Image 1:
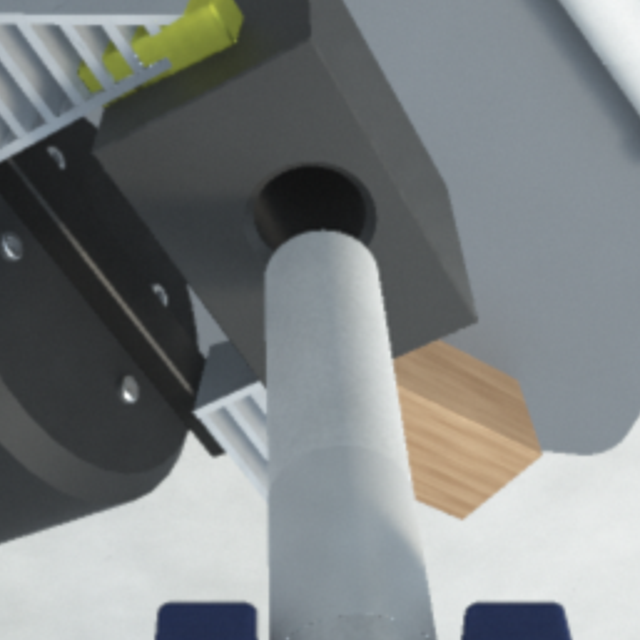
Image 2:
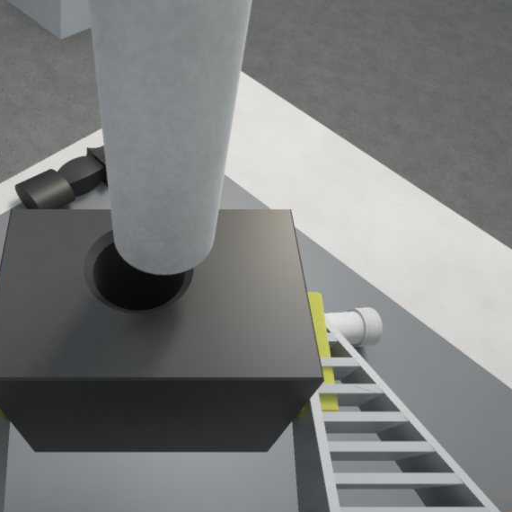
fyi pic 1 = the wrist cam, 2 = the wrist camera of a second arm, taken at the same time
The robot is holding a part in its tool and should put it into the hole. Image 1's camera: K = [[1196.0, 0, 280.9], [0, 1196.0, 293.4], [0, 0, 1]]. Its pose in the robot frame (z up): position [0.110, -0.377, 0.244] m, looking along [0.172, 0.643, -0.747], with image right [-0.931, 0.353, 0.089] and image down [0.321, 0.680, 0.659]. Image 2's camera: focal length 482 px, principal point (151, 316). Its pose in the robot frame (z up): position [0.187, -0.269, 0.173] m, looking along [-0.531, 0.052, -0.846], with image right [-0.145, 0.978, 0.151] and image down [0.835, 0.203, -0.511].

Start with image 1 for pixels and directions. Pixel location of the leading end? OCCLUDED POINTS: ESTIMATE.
(321, 276)

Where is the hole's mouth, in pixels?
(310, 220)

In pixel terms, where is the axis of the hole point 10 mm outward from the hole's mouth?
(311, 256)

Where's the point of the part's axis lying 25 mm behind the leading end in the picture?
(330, 380)

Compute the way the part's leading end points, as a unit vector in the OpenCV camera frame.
[-0.02, -0.55, 0.84]

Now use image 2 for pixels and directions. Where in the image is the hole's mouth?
(138, 266)

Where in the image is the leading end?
(163, 238)

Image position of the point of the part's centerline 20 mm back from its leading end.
(166, 136)

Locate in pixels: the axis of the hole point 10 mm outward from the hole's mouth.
(137, 230)

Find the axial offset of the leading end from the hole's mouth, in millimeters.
8.8

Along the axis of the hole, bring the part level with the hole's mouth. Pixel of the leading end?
(162, 269)

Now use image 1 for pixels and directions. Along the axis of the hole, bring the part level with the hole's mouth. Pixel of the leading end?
(319, 244)

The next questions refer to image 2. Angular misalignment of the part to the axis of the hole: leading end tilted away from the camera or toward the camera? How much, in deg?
1° toward

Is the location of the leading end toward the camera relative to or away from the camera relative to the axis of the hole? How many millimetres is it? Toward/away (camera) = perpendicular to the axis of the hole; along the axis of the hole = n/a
0.7 mm toward

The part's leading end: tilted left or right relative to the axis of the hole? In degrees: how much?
0°

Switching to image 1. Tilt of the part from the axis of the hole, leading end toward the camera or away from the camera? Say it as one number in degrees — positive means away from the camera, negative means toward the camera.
+1

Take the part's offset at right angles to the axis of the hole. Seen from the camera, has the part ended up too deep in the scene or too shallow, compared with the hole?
Too deep

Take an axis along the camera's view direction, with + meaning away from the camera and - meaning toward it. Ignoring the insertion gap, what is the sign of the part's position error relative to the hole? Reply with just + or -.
+
